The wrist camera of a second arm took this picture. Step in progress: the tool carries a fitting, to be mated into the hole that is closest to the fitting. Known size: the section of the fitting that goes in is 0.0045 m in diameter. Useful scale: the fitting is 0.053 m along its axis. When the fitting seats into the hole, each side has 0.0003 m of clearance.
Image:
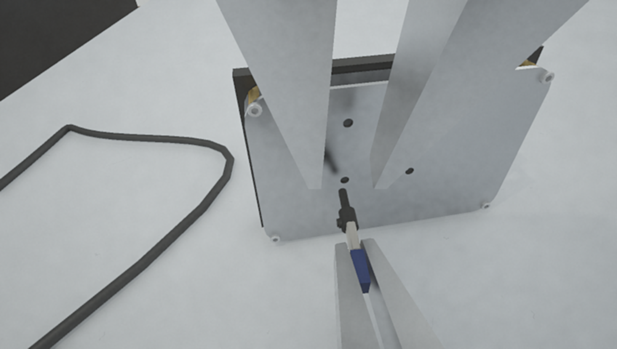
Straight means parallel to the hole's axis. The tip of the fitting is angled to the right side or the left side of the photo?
It is angled to the right side.
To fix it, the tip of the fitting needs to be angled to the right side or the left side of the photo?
It needs to be angled to the left side.
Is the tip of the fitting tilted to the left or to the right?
The tip is tilted to the right.
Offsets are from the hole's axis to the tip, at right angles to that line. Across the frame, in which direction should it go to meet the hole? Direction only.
right
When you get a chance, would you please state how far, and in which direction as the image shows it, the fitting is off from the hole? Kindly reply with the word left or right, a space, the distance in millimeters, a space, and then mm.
left 3.2 mm
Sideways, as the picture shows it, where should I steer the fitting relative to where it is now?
Further right
